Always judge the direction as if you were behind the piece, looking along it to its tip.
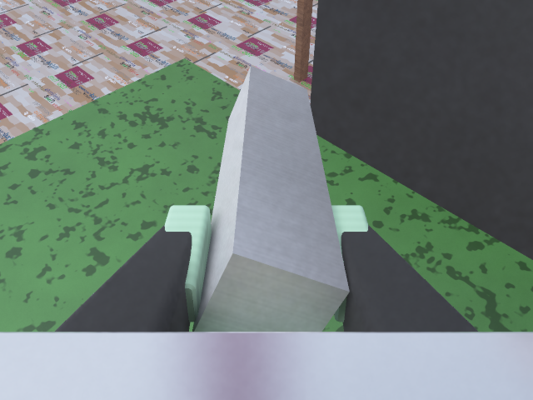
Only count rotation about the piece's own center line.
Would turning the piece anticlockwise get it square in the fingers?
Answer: Yes
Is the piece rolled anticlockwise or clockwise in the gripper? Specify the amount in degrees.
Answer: 23° clockwise
